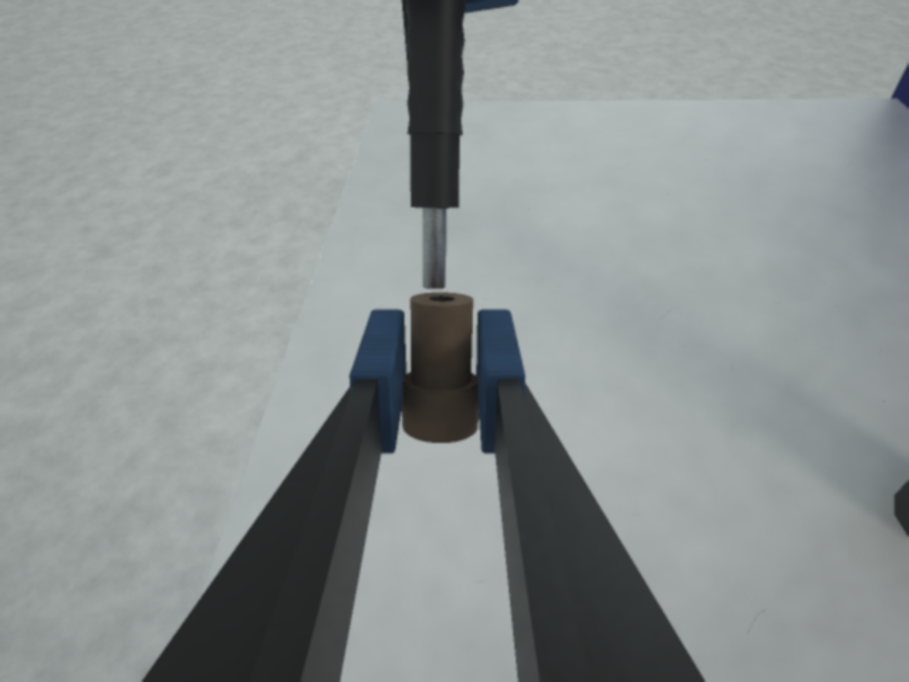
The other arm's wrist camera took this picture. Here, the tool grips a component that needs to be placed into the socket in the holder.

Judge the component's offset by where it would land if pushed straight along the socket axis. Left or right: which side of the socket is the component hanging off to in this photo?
left
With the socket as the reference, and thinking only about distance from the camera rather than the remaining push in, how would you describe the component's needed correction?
Closer to the camera
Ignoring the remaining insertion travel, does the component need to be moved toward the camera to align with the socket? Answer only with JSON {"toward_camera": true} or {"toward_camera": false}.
{"toward_camera": true}
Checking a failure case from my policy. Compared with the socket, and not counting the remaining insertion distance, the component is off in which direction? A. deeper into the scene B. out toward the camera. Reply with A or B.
A
